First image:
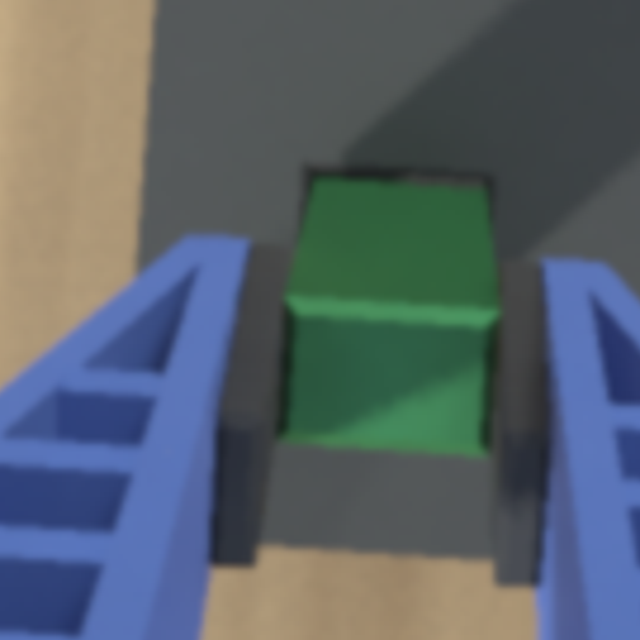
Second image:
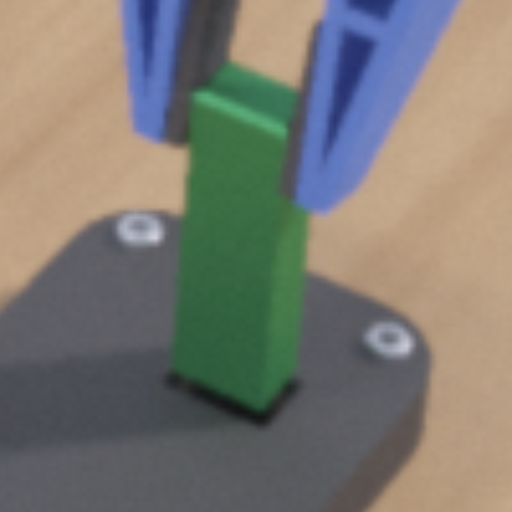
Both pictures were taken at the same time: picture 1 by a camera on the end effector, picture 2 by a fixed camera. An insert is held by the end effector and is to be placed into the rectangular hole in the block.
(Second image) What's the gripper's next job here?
It's lined up and straight, so guide it straight in.
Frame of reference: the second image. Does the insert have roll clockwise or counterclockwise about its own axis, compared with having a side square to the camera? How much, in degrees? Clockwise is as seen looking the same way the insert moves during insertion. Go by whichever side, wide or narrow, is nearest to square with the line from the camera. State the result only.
Clockwise, 26°
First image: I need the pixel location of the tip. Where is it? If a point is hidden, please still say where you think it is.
x=396, y=239
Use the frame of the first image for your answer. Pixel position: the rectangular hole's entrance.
x=394, y=236
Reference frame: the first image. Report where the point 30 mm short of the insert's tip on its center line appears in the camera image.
x=389, y=353
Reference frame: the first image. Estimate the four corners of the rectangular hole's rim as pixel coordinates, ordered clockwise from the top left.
x=309, y=169, x=487, y=181, x=479, y=304, x=301, y=292
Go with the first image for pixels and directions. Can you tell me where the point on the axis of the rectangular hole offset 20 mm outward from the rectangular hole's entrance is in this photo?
x=389, y=309
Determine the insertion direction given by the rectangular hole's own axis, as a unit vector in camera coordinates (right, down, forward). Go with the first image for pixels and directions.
[0.00, 0.04, 1.00]
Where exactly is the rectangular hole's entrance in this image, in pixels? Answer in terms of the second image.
x=233, y=383
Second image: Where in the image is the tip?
x=232, y=374
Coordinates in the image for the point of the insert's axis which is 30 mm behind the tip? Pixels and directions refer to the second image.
x=253, y=137
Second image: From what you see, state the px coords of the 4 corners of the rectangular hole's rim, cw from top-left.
x=204, y=340, x=299, y=384, x=262, y=426, x=166, y=382
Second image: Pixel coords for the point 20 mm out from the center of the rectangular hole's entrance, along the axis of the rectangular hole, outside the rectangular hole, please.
x=248, y=226
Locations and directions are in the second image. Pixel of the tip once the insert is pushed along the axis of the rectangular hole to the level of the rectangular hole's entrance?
x=231, y=382
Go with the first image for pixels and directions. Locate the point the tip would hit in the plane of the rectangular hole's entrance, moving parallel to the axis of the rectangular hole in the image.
x=397, y=235
